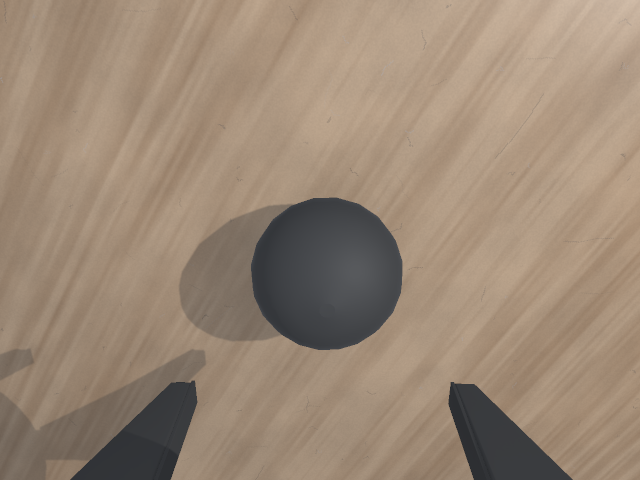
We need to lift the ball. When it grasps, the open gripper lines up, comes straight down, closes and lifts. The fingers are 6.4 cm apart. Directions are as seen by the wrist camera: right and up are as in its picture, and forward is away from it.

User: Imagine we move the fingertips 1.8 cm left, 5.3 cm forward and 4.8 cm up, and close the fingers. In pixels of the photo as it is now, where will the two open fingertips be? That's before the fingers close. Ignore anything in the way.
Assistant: (183, 212) and (362, 213)

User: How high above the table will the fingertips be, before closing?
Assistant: 3.2 cm

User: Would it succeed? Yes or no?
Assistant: No
